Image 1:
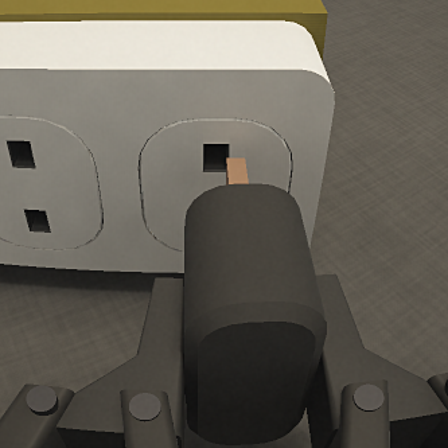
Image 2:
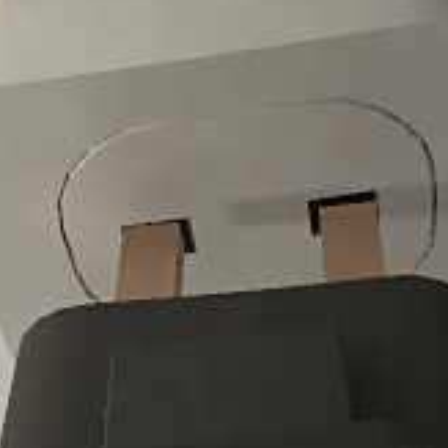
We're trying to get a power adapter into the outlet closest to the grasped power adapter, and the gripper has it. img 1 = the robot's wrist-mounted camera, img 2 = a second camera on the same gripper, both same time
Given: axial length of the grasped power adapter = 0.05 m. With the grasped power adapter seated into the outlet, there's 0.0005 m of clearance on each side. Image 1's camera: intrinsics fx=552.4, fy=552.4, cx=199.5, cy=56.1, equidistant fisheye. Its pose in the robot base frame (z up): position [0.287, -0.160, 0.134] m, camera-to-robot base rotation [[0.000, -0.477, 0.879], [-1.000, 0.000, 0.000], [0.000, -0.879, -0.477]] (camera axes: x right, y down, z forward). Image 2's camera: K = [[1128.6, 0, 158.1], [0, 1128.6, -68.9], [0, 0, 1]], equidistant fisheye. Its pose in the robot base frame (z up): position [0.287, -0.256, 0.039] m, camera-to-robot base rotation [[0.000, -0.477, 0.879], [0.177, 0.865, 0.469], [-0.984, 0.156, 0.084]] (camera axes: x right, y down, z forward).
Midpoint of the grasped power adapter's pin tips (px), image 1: (233, 206)
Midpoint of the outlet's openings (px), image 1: (215, 194)
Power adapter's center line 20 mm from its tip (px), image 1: (239, 268)
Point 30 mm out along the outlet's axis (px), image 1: (218, 295)
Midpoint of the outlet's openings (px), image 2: (251, 227)
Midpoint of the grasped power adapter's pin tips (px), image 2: (250, 225)
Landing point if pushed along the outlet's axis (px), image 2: (248, 201)
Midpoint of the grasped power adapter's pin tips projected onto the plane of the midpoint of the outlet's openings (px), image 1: (232, 194)
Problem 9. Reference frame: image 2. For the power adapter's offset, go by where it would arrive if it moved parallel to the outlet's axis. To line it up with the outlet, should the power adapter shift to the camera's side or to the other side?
the other side
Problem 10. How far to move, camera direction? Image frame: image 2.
4.2 mm away from the camera.
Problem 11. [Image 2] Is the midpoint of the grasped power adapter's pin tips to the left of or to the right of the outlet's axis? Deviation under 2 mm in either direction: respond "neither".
neither
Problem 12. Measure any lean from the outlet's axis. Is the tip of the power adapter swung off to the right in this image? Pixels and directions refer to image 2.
Yes.
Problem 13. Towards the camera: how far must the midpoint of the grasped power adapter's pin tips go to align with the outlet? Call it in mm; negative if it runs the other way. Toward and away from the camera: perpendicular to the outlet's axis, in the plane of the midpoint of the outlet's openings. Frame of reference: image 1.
+0.5
